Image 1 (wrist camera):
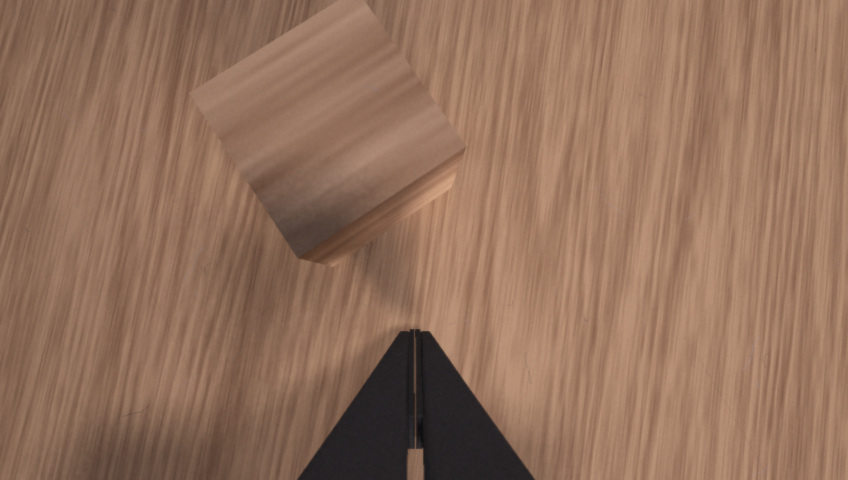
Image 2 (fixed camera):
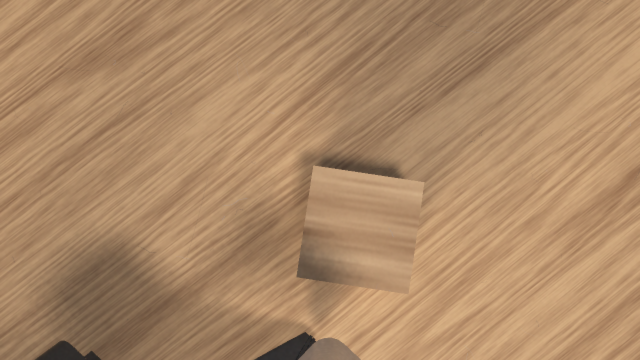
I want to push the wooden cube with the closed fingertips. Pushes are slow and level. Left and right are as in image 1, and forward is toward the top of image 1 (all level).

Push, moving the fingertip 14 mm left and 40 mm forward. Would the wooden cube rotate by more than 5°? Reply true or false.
false

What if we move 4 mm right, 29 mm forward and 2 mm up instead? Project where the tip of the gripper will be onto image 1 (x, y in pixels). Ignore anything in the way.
[429, 245]
